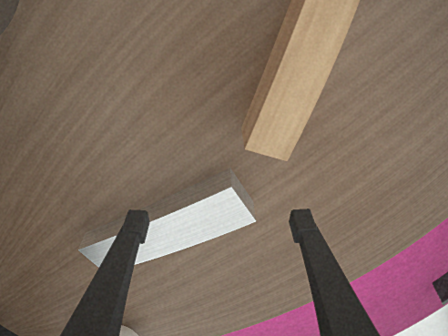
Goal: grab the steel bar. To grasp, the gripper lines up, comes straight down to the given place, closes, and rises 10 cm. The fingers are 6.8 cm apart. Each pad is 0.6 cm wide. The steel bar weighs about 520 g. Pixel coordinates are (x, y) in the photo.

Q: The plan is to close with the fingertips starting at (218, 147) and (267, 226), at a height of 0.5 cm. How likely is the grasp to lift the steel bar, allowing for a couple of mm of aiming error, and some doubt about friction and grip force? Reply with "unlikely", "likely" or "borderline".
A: borderline
